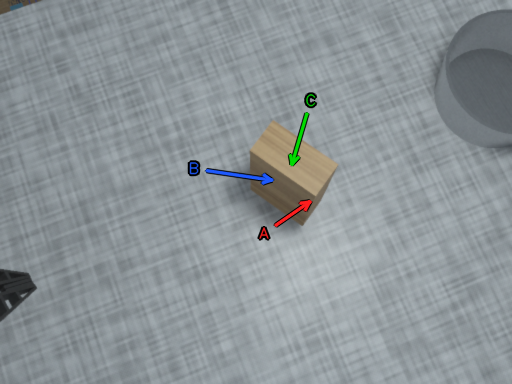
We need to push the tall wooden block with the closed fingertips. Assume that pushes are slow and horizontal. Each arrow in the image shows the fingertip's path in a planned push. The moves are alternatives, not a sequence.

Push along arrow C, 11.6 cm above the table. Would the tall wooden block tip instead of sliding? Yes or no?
Yes

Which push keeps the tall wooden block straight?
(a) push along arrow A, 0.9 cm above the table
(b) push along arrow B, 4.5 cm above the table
(b)
